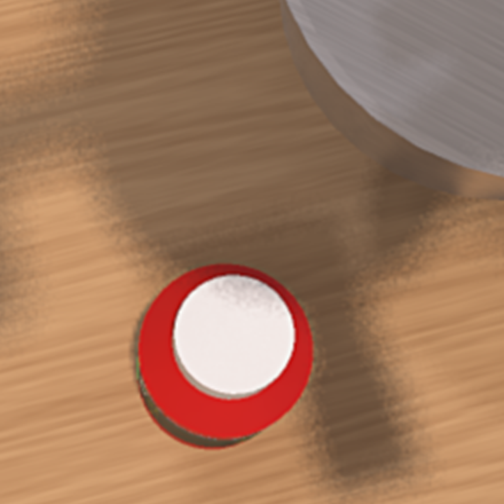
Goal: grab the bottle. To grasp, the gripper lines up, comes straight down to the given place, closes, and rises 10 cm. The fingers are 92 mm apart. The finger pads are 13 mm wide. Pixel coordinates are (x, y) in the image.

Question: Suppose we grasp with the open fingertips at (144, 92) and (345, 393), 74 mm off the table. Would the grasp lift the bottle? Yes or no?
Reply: No
